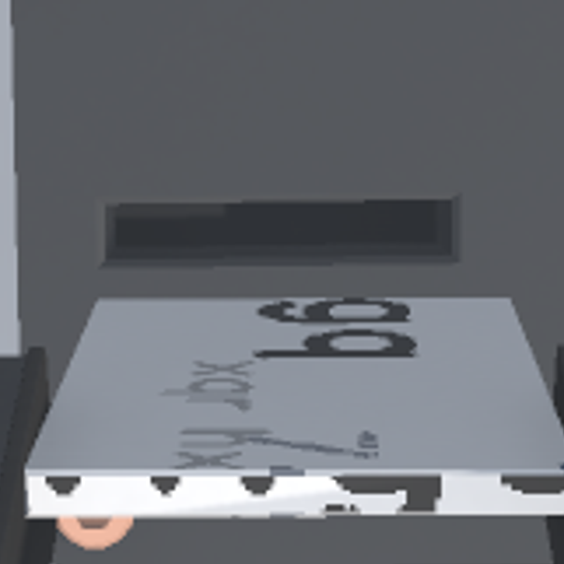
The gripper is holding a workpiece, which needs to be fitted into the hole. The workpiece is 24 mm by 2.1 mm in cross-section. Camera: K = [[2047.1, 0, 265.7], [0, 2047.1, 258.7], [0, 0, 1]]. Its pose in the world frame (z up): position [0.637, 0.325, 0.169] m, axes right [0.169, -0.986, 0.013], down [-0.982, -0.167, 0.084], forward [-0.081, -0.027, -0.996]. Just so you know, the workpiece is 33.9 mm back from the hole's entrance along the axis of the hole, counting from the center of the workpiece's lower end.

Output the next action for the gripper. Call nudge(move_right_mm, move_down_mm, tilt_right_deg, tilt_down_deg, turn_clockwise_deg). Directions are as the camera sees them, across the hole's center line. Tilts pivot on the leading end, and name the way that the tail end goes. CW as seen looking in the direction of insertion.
nudge(-0.8, -2.6, 2, -8, 0)
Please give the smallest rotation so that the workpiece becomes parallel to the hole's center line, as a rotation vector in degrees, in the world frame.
[1, 8, 0]
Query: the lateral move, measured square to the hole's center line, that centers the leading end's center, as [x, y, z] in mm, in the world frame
[2.4, 1.2, 0.0]
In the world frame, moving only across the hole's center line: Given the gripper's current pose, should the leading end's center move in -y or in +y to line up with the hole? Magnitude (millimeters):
+y, 1 mm
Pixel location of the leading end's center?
(303, 315)
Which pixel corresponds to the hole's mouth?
(278, 230)
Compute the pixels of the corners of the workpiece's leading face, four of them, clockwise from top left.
(98, 298), (509, 297), (508, 331), (99, 333)
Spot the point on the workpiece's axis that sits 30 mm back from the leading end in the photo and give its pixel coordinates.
(300, 479)
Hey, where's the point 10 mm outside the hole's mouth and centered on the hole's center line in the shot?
(281, 240)
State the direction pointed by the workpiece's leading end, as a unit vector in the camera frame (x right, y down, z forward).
[0.02, -0.22, 0.98]
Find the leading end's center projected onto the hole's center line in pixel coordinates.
(289, 270)
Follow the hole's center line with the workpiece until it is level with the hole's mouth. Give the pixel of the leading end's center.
(289, 264)
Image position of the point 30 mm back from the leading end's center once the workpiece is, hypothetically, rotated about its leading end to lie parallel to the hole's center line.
(324, 391)
